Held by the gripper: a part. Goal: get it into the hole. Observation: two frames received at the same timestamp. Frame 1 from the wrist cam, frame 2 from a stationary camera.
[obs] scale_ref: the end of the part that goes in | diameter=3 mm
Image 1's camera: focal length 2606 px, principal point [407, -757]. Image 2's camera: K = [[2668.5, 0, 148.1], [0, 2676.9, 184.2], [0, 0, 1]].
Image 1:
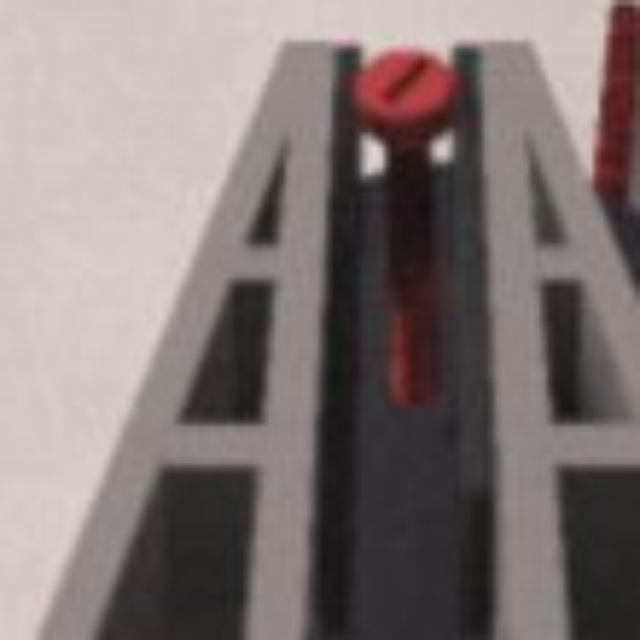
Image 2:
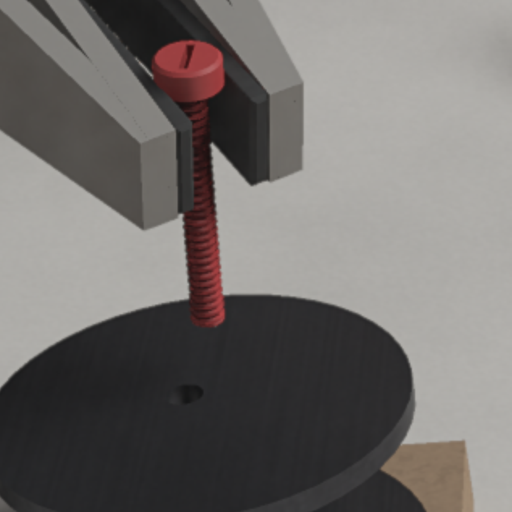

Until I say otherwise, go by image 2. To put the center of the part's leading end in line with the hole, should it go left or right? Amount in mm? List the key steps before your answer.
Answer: Tip at [207, 318], hole at [184, 394]
Gap along the axis ≈ 5.9 mm
Pushed straight in, it lands at [217, 378]
Its miss has a component of 35.7 px right
Scale that way ≈ 11.62 px/mm
Offset = 35.7 / 11.62 = 3.1 mm
Final answer: 3.1 mm left
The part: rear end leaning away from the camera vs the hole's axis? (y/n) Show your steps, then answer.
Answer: If it were straight, the part would be seen about 62° from end-on
It's seen about 54° from end-on
Its rear end leans 62 - 54 = 8° towards the camera, so its tip points away from the camera
Final answer: No
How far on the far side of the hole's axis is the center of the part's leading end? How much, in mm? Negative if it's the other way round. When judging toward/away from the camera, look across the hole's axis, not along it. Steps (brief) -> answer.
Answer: Image 2: tip at [207, 318], hole at [184, 394]
Image 1: tip at [417, 388], hole at [473, 434]
Let g be the gap along the axis, d the offset away from image 2's camera, and s the offset to the right in image 2
s ≈ 3.1 mm
In image 2 it looks 6.0 mm out along the axis: 0.87 g + 0.5 d = 6.0
In image 1 it looks 2.5 mm out along the axis: 0.5 g - 0.81 d + 0.32 s = 2.5
Solving: g = 5.9 mm, d = 1.8 mm
Final answer: 1.8
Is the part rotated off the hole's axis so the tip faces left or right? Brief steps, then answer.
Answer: Tip at [207, 318]
20 mm back along its center line: [191, 118]
If it were straight, that would be at [171, 106]
The difference has a component of 17.5 px right
At about 12.23 px/mm, that's 17.5 / 12.23 = 1.4 mm
Its rear end leans asin(1.4 / 20) = 4° that way, so its tip points left
Final answer: Left
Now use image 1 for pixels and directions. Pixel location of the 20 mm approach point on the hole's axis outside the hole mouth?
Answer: [474, 249]
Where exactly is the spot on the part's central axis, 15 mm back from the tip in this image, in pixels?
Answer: [411, 215]
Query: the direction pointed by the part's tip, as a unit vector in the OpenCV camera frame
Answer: [0.03, 0.89, 0.46]
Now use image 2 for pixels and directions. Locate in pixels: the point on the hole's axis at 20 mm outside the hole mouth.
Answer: [147, 186]
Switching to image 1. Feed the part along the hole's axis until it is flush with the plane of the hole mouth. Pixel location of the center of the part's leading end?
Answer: [418, 440]
